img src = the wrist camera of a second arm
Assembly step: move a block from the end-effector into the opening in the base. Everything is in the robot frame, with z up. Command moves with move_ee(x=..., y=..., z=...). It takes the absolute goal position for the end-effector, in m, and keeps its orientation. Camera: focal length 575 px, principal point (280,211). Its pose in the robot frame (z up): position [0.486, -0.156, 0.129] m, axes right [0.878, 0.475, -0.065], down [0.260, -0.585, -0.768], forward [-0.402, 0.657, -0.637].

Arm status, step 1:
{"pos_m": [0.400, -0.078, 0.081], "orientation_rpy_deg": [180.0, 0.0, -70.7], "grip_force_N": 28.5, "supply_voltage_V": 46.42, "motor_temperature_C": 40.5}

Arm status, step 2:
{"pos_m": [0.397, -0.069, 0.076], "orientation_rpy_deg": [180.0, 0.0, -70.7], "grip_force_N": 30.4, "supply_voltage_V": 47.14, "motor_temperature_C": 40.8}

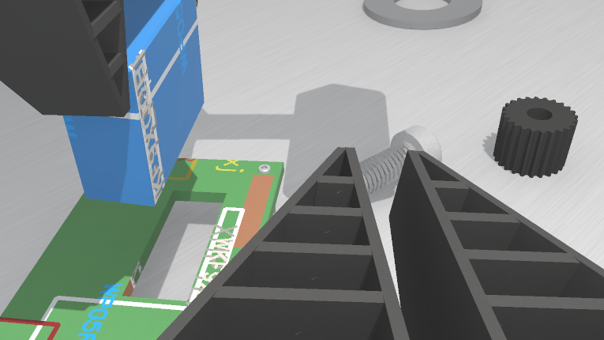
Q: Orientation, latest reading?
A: [180.0, 0.0, -70.7]
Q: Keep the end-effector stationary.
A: move_ee(x=0.397, y=-0.069, z=0.076)
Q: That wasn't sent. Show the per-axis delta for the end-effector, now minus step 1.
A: [-0.003, 0.009, -0.005]
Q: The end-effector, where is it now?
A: [0.397, -0.069, 0.076]
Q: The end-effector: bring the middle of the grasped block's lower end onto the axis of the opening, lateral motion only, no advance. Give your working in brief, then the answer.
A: Now at [0.397, -0.069, 0.076]
Move by [-0.001, 0.003, 0.000]
x: 0.397 - 0.001 = 0.396
y: -0.069 + 0.003 = -0.066
z: 0.076 + 0.000 = 0.076
Final answer: move_ee(x=0.396, y=-0.066, z=0.076)
